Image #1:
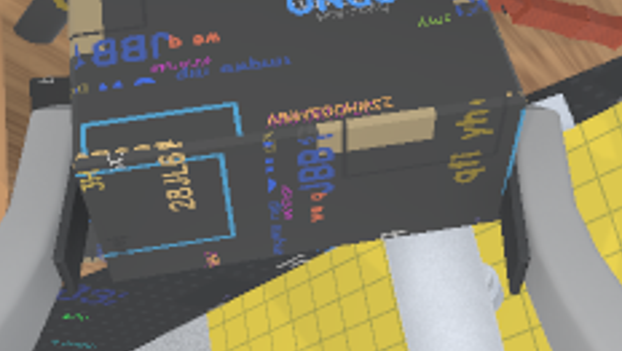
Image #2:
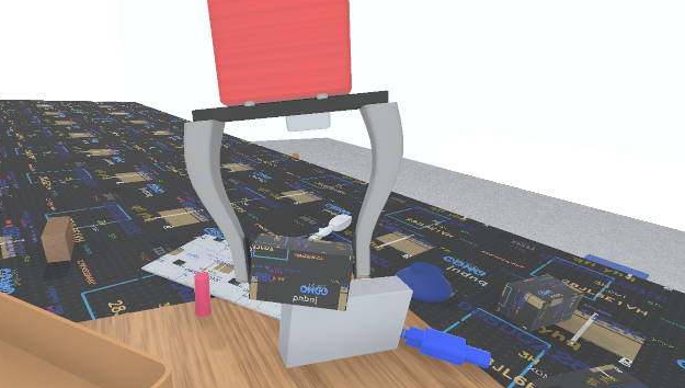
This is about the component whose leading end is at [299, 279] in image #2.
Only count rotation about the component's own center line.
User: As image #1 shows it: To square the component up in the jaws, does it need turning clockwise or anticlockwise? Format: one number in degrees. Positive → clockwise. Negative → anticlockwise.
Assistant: 10
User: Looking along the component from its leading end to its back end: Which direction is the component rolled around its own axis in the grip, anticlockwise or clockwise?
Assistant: Clockwise
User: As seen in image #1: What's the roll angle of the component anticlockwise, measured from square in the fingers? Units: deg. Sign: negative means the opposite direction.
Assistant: 10
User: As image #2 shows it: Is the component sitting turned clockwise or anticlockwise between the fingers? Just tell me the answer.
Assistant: Clockwise
